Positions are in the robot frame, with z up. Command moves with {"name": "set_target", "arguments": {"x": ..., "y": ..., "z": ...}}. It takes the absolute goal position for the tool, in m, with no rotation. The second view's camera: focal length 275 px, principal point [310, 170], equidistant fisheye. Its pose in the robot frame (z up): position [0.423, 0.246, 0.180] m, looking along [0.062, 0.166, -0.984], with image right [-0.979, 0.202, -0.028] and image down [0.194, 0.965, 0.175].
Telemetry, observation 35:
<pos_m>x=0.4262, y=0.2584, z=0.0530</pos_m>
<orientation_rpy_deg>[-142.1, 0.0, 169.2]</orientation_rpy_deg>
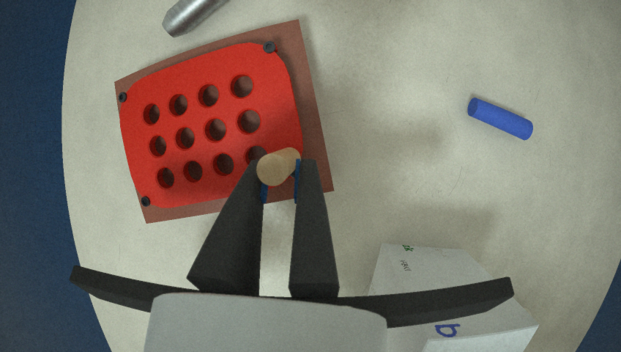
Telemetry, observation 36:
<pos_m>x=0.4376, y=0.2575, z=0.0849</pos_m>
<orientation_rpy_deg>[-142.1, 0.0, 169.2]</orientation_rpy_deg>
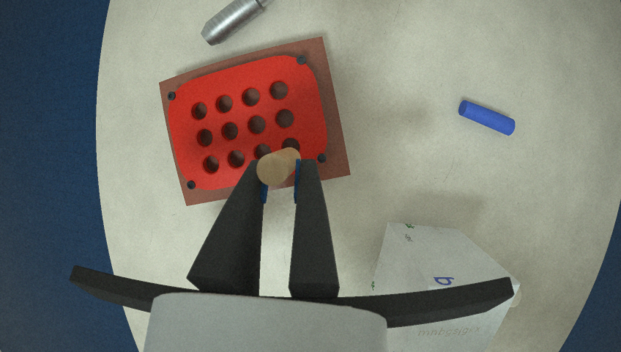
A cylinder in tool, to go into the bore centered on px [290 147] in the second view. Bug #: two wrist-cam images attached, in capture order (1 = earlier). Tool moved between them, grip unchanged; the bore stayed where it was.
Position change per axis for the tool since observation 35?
x=0.0114, y=-0.0009, z=0.0319
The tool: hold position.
{"name": "set_target", "arguments": {"x": 0.4376, "y": 0.2575, "z": 0.0849}}
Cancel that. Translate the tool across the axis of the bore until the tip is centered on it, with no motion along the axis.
{"name": "set_target", "arguments": {"x": 0.4404, "y": 0.2555, "z": 0.0849}}
